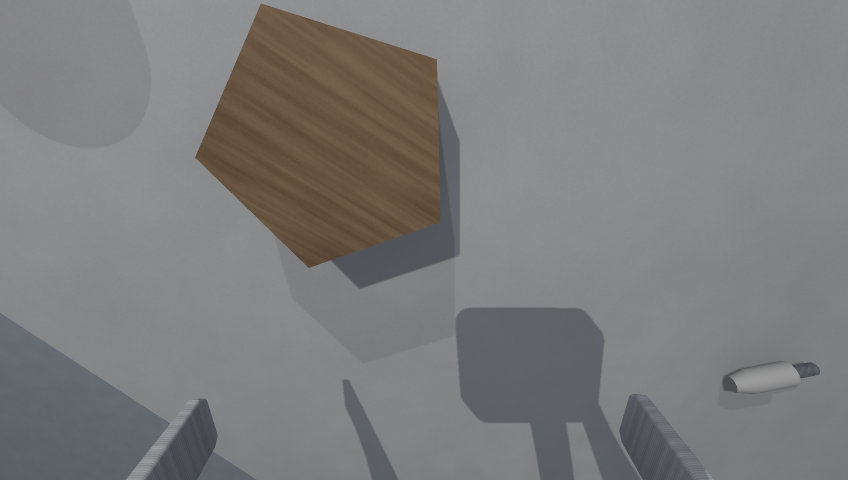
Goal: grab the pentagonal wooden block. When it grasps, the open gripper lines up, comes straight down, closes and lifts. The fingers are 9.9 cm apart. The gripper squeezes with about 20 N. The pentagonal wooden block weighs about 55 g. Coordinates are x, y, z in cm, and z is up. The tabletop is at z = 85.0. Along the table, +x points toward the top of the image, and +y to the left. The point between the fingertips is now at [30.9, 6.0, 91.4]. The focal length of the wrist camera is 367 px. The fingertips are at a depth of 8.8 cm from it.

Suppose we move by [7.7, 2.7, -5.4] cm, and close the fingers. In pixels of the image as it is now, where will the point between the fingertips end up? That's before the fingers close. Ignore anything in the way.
[325, 73]

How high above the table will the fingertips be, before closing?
0.9 cm

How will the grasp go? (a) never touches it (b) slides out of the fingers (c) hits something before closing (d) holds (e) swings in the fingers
d
